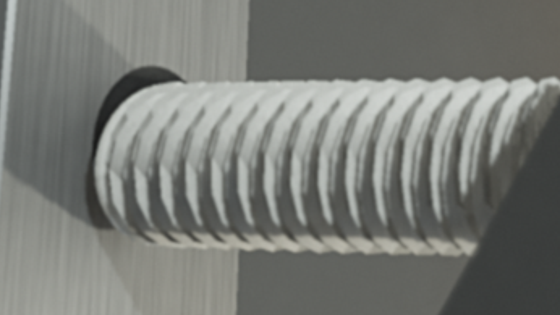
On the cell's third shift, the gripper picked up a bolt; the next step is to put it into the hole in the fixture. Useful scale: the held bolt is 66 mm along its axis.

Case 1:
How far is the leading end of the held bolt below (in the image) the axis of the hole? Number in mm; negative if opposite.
+2

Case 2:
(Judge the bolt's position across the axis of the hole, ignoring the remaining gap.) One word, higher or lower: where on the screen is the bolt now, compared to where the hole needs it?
lower

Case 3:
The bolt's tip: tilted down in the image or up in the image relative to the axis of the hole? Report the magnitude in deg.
up, 2.5°

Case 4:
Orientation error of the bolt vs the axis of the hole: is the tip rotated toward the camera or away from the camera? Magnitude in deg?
away, 8.1°

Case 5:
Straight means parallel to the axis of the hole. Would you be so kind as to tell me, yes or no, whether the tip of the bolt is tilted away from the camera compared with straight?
Yes

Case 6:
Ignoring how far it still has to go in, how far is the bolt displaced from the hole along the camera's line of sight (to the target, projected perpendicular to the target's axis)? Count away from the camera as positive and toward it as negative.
-3 mm

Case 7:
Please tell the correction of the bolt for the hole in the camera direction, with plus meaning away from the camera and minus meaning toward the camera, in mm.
+3 mm

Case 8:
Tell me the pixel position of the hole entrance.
[155, 148]

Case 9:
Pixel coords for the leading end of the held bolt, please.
[162, 164]

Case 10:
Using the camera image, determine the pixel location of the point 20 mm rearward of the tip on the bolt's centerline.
[349, 165]

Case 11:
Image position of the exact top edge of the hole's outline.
[155, 65]

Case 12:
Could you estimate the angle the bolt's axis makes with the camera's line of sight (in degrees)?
46.7°

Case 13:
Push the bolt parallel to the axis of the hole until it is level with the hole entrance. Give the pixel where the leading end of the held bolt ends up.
[134, 165]

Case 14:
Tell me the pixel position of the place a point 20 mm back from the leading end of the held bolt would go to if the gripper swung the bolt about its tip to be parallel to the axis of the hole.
[366, 155]
